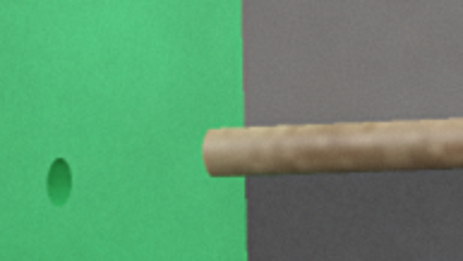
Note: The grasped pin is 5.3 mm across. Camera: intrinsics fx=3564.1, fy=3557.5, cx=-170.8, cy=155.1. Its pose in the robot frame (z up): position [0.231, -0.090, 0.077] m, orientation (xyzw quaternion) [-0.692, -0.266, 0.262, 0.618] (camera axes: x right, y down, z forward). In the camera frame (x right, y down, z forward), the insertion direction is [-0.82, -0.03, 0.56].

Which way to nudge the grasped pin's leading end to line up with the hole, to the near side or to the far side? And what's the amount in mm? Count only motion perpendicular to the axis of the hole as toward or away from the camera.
far side, 0.6 mm
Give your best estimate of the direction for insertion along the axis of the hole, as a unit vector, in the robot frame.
[-0.99, -0.16, 0.00]
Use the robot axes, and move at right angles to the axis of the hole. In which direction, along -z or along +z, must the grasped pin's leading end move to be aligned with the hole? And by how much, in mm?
-z, 3.9 mm
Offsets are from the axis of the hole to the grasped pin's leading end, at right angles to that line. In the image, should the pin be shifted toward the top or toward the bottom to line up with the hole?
Toward the bottom
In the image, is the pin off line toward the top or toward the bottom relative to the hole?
Toward the top
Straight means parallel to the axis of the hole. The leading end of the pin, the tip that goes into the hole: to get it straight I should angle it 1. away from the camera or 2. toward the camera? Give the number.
1
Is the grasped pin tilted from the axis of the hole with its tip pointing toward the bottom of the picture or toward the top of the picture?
down
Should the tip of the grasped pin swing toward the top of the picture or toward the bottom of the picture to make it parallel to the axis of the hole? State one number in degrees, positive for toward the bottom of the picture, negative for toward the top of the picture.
-4
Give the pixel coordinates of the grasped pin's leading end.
(212, 153)
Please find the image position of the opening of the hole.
(59, 182)
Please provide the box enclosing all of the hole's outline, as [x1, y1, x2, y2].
[46, 157, 72, 206]
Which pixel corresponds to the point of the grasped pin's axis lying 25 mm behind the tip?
(429, 145)
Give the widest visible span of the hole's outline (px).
49 px
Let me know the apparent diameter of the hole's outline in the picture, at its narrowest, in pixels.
25 px
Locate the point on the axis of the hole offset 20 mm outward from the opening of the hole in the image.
(216, 188)
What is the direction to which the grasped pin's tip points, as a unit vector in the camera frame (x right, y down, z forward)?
[-0.86, 0.03, 0.50]
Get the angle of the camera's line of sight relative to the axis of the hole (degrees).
59°
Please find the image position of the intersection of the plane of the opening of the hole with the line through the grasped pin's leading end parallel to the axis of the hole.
(57, 148)
